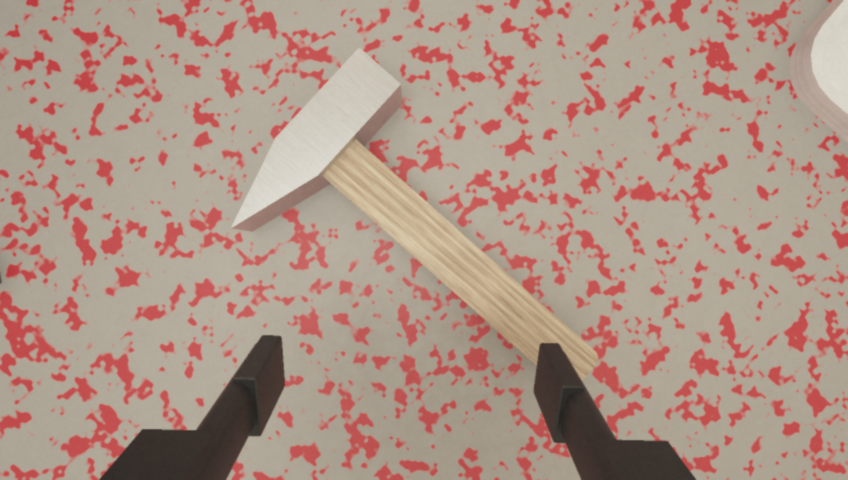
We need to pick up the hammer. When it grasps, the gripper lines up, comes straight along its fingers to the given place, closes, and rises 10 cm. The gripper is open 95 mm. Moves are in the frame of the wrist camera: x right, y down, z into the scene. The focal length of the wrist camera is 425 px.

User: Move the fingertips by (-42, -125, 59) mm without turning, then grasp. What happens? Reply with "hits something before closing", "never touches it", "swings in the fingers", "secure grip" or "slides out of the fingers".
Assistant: swings in the fingers

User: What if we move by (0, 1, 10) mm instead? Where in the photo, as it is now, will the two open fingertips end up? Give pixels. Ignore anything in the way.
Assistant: (292, 356) and (529, 363)

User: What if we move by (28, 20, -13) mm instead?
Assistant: (353, 429) and (625, 435)
